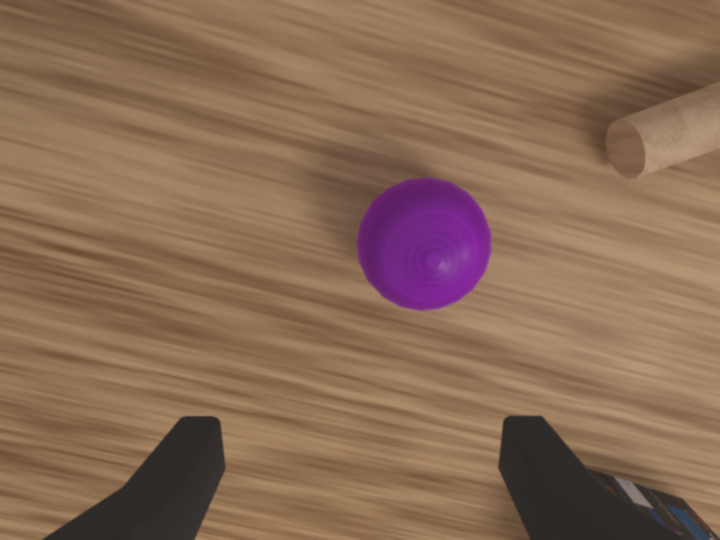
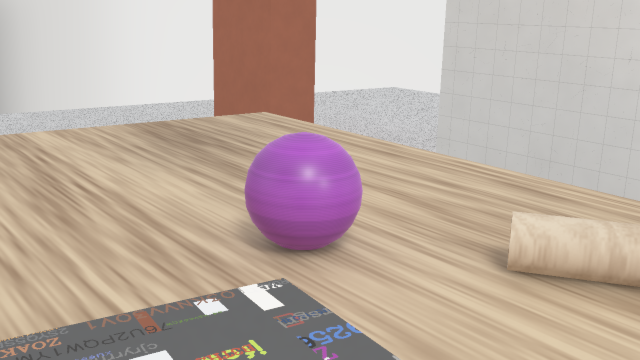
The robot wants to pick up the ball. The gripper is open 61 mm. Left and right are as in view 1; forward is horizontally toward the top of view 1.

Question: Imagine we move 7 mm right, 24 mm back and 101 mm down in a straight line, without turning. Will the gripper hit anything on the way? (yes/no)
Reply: no
